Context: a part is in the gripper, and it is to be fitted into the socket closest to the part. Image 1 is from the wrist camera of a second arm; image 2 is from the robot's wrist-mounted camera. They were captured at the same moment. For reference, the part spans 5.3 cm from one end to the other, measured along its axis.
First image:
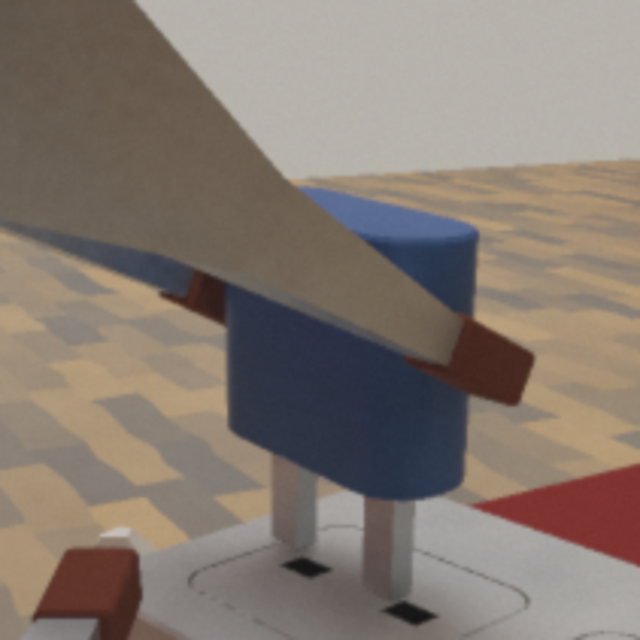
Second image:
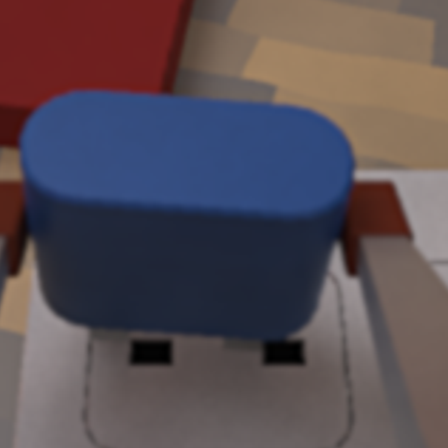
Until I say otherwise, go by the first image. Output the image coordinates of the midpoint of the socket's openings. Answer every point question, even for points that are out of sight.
[356, 589]
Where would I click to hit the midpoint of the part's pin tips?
[338, 566]
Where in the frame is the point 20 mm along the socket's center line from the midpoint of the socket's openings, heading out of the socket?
[356, 458]
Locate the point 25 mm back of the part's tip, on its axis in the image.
[342, 407]
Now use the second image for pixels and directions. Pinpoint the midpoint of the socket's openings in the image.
[217, 352]
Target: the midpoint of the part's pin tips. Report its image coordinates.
[176, 335]
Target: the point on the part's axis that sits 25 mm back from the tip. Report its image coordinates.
[181, 260]
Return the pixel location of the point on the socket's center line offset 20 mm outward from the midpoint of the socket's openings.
[219, 294]
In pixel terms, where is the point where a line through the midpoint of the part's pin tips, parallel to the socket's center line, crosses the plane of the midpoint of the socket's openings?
[176, 337]
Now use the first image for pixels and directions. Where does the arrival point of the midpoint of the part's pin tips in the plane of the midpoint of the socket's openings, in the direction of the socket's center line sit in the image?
[338, 570]
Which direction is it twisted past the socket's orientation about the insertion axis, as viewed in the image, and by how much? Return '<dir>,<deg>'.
clockwise,3
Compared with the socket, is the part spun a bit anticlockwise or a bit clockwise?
clockwise
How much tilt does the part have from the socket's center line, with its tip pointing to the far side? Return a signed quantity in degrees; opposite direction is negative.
+2
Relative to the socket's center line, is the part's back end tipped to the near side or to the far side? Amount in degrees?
2 degrees to the near side
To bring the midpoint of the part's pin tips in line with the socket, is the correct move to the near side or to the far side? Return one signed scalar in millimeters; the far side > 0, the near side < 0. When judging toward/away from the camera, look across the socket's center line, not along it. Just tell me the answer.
-7
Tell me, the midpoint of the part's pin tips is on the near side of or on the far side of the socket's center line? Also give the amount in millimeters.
7 mm to the far side
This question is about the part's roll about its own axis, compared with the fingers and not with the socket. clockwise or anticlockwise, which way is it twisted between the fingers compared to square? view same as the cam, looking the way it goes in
clockwise
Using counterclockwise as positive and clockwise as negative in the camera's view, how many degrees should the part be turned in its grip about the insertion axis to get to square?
+3°
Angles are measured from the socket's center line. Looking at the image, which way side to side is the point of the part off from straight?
Left
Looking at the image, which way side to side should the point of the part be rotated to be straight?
Right
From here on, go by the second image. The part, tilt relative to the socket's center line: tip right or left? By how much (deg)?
2 degrees left
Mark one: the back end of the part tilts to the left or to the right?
right
